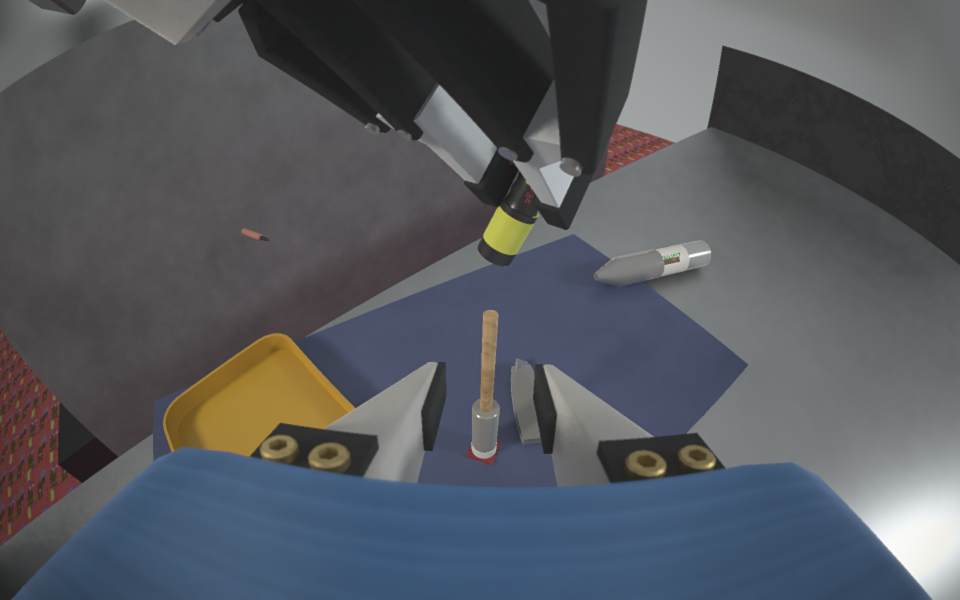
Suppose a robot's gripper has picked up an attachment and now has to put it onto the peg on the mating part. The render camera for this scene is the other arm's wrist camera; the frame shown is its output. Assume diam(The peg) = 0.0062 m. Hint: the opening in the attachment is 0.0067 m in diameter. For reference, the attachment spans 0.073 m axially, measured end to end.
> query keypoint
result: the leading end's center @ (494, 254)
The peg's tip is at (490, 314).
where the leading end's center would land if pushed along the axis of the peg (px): (491, 300)

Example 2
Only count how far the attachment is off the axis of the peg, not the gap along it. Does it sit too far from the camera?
Yes.

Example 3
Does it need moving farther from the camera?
No.
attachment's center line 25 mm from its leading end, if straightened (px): (497, 194)
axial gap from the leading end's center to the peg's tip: 22.3 mm

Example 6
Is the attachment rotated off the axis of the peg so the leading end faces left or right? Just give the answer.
left

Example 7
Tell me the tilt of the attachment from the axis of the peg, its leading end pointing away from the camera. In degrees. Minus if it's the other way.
0
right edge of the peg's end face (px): (498, 315)
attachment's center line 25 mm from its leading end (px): (524, 200)
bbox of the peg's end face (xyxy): [483, 309, 498, 319]
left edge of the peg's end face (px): (483, 314)
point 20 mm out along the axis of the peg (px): (492, 272)
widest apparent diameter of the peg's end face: 15 px
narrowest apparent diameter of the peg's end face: 10 px
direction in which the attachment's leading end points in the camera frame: [-0.42, 0.72, 0.56]
